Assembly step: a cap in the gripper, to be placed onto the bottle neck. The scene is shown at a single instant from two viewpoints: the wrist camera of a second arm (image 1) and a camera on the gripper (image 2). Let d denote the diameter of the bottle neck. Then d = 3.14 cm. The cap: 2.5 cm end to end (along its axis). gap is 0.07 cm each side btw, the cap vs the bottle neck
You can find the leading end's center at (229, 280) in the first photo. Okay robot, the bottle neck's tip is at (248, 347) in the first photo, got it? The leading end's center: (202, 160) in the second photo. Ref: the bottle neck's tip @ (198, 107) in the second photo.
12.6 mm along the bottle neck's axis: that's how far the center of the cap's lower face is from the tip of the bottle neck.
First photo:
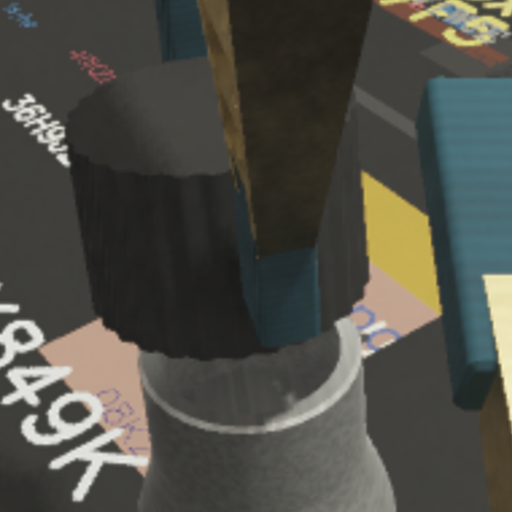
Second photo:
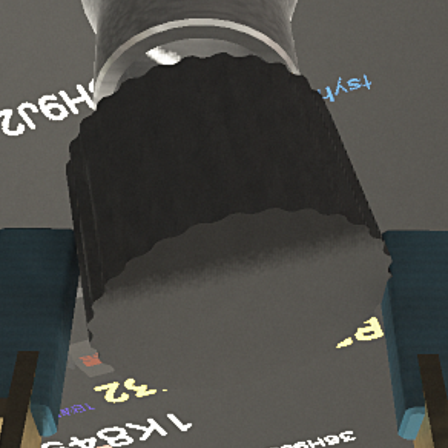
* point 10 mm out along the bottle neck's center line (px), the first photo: (242, 292)
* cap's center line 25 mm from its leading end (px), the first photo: (208, 111)
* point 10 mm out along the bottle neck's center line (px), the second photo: (201, 155)
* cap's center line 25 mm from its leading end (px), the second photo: (242, 308)
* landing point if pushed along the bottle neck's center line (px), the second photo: (197, 99)
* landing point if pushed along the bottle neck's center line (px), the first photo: (237, 349)
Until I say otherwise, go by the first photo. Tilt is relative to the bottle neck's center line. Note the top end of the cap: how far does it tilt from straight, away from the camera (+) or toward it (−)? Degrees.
9°
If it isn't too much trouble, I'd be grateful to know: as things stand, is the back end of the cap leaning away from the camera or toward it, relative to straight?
Away
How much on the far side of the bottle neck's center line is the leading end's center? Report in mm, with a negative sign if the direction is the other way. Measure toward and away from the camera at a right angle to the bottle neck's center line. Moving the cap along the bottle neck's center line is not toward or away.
0
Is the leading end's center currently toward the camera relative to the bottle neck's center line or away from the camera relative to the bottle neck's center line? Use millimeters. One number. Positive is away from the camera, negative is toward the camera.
0
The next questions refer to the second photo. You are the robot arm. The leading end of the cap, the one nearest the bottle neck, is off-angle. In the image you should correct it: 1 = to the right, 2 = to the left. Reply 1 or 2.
1
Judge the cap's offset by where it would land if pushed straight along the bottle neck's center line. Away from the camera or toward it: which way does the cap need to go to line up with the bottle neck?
away
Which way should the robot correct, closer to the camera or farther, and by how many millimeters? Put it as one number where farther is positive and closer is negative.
+2 mm
